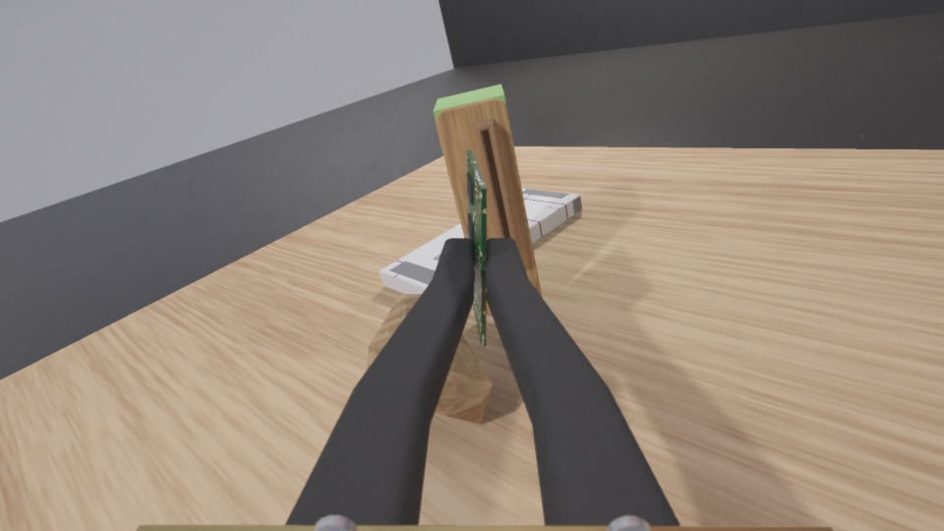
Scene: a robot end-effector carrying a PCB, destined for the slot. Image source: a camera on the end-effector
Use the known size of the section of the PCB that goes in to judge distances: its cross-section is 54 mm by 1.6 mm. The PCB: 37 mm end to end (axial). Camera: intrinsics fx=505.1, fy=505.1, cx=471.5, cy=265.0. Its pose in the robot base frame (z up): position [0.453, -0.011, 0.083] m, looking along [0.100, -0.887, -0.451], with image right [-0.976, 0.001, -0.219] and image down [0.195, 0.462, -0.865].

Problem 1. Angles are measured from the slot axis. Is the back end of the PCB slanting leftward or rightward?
It slants rightward.
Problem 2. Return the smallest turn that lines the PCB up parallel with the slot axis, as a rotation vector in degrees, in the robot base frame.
[3, 0, -7]
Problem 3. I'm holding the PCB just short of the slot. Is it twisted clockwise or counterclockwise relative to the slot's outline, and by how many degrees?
Clockwise, 12 degrees.
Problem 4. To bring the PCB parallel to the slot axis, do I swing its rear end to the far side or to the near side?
near side
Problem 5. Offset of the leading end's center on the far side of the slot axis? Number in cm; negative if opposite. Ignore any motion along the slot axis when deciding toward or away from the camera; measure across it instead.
0.06
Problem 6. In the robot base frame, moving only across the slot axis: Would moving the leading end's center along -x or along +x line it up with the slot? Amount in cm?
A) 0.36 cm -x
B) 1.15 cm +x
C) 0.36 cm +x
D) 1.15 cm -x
D
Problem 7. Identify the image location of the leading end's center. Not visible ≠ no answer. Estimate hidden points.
[469, 223]
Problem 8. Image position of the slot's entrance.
[499, 199]
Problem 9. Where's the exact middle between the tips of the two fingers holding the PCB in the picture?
[480, 251]
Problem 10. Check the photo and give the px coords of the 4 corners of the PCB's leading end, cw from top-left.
[466, 151], [471, 151], [472, 285], [468, 285]
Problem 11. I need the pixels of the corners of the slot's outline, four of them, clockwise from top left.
[481, 131], [488, 130], [515, 258], [508, 259]
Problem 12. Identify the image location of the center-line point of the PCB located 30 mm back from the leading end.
[480, 263]
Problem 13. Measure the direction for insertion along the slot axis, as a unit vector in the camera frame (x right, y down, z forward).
[0.01, -0.46, 0.89]
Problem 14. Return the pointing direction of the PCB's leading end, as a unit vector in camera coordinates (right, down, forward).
[-0.12, -0.48, 0.87]
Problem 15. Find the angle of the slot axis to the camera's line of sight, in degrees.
20 degrees
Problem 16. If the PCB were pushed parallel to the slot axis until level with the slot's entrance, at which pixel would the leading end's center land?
[470, 201]
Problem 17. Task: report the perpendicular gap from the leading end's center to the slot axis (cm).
1.16 cm
